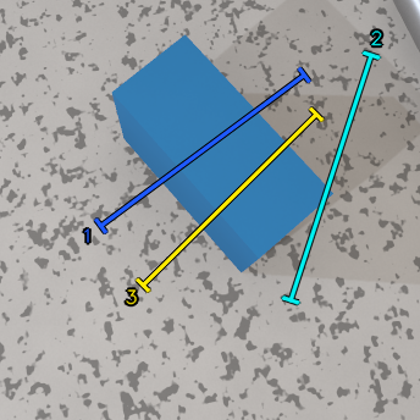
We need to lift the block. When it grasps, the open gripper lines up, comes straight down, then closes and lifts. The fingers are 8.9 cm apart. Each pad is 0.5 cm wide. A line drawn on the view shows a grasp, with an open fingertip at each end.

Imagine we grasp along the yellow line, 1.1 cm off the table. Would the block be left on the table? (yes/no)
no
